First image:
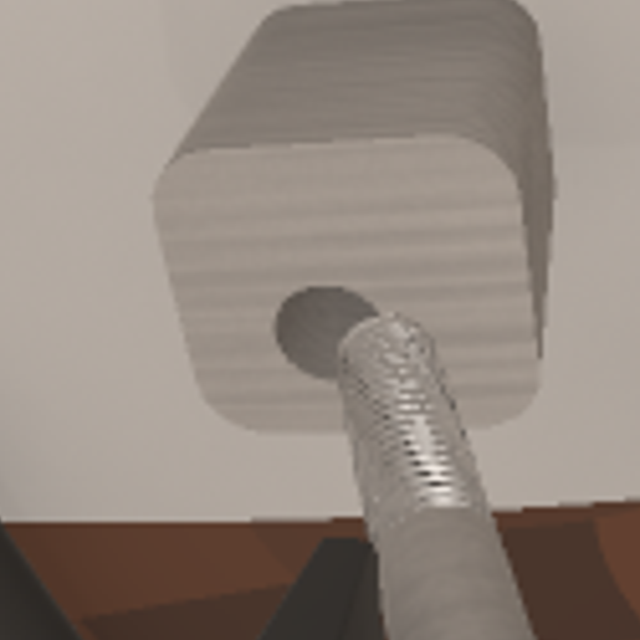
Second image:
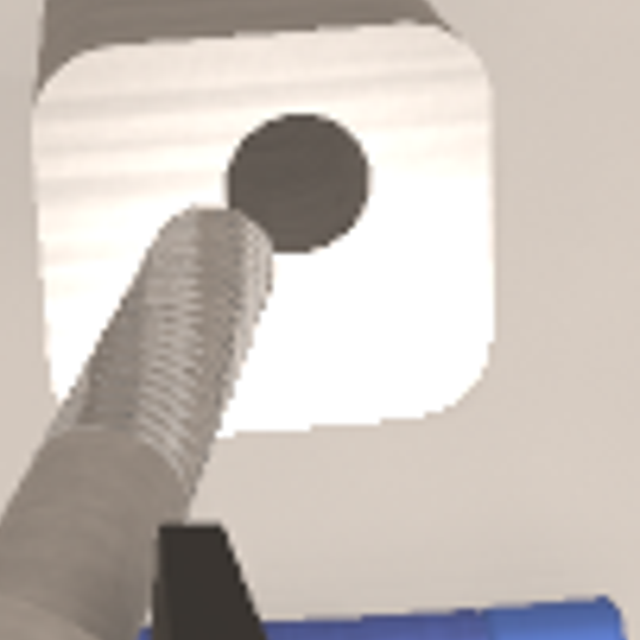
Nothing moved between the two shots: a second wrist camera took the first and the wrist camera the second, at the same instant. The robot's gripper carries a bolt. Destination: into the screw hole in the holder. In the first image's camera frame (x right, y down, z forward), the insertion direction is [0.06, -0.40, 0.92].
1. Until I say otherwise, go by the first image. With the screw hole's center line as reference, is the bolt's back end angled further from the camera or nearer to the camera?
Nearer
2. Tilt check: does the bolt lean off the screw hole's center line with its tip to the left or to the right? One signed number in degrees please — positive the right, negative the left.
-13
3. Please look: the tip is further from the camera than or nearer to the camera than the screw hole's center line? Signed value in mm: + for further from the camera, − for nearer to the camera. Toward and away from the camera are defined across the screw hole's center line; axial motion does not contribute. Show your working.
The first image: tip at (386, 358), screw hole at (330, 334)
The second image: tip at (214, 260), screw hole at (298, 184)
Let g be the gap along the axis, d the offset away from the first image's camera, and s the offset to the right in the first image
s ≈ 4.8 mm
In the first image it looks 0.4 mm out along the axis: 0.58 g + 0.81 d - 0.03 s = 0.4
In the second image it looks 2.4 mm out along the axis: 0.34 g - 0.71 d - 0.62 s = 2.4
Solving: g = 6.9 mm, d = -4.3 mm
Answer: -4.3
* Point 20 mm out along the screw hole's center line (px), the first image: (280, 491)
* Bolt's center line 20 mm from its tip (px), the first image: (424, 505)
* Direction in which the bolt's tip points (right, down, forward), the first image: [-0.21, -0.29, 0.94]
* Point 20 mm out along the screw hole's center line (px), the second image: (345, 303)
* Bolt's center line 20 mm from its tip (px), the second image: (134, 435)
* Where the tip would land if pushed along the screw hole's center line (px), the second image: (206, 223)
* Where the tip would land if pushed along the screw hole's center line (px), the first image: (398, 310)
